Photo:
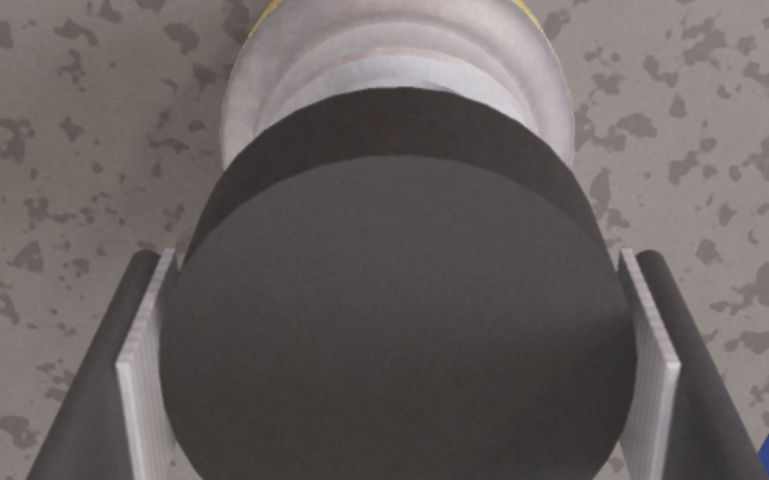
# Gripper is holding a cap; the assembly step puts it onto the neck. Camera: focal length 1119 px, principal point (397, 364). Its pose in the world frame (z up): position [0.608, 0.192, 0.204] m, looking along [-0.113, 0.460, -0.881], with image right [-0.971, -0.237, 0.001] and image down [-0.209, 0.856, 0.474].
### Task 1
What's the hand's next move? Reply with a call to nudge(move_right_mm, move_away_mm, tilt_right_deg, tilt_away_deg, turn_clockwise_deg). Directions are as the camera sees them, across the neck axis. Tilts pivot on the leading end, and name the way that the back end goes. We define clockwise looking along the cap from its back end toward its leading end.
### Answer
nudge(0.0, 0.4, 0, -2, 0)

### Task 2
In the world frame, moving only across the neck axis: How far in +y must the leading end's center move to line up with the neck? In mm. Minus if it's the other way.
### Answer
0.3

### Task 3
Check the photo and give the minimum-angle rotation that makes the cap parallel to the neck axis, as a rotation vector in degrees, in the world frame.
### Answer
[2, 1, 0]

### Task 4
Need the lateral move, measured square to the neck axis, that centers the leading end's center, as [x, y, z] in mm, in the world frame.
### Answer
[-0.1, 0.3, 0.0]

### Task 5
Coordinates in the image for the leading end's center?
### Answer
(397, 288)

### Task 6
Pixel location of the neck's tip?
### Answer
(397, 205)

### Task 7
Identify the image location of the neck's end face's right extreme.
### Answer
(546, 205)

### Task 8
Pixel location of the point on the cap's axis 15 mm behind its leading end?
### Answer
(397, 348)

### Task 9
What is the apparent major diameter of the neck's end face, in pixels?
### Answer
297 px

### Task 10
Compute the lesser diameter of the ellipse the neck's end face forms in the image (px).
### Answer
281 px

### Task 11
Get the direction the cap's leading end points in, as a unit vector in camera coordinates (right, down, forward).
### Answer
[0.00, -0.51, 0.86]

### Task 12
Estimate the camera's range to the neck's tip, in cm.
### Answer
16.7 cm

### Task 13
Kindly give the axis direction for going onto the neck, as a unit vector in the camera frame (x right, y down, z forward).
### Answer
[0.00, -0.47, 0.88]

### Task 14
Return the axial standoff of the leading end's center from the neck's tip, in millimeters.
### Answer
30.4 mm

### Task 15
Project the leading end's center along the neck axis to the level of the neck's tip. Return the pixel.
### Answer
(397, 203)

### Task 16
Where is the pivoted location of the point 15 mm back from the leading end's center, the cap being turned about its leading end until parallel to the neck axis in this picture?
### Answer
(397, 343)
